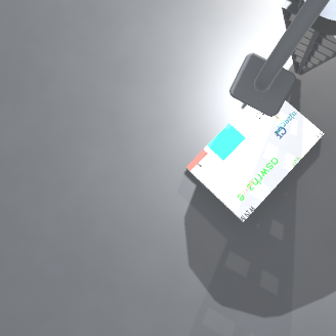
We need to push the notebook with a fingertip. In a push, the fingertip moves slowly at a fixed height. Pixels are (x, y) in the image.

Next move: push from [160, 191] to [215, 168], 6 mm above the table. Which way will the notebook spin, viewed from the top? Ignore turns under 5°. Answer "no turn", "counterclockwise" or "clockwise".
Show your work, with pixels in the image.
In the image, it goes mostly right.
The center of mass is at [255, 151].
The push's line passes through the center of mass.
Pushing right, through the center of mass, slides it with almost no turn.
Answer: no turn
